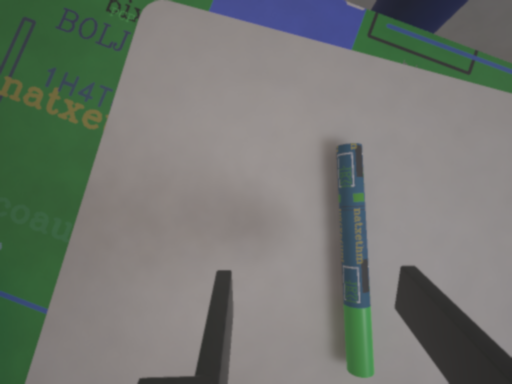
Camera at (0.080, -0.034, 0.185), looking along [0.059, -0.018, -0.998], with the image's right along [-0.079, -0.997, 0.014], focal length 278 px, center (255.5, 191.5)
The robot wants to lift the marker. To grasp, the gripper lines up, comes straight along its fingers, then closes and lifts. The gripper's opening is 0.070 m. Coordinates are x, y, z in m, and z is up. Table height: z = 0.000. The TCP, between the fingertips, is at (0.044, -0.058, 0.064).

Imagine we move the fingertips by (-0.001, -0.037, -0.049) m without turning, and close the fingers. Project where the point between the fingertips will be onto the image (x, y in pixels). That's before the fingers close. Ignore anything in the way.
(357, 262)

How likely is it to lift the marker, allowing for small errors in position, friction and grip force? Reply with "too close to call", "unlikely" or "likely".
too close to call

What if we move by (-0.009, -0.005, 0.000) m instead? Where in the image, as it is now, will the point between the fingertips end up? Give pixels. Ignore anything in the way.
(327, 308)

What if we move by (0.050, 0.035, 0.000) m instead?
(225, 178)

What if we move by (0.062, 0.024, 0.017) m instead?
(247, 139)
